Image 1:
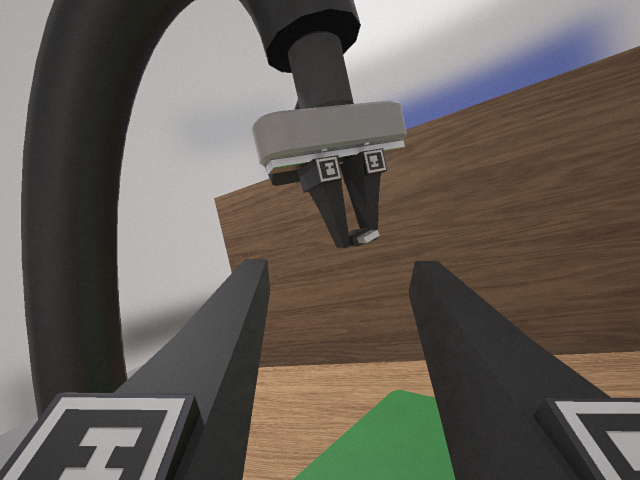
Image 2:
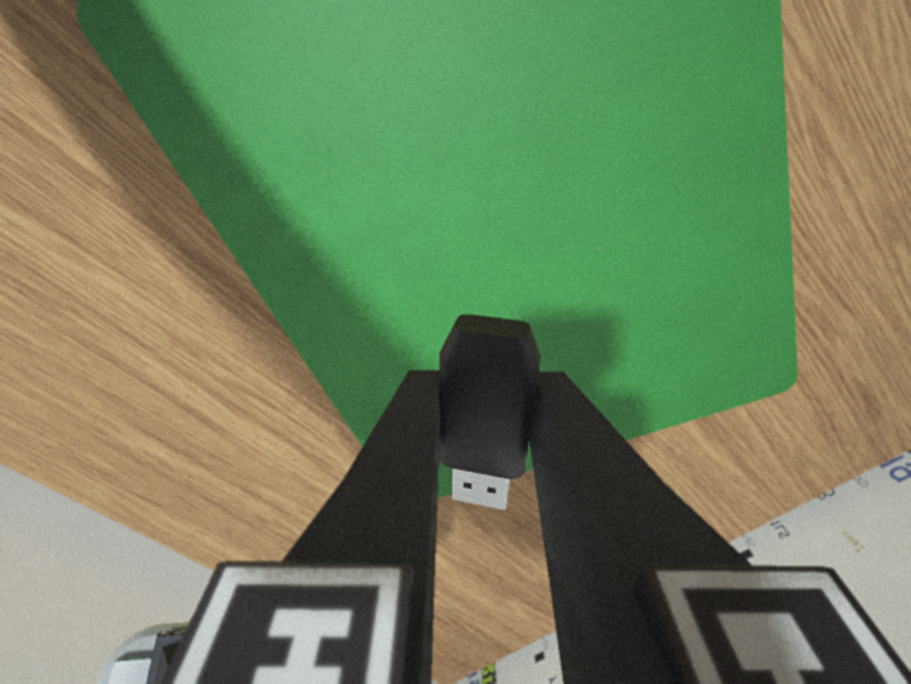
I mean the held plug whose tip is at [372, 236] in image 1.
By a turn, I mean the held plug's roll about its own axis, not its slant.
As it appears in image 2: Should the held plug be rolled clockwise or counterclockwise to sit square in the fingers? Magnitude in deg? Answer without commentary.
counterclockwise, 13°
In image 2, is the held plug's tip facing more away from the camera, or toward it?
away
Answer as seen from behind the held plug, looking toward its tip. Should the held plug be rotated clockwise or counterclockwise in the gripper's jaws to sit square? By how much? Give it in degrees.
counterclockwise, 13°
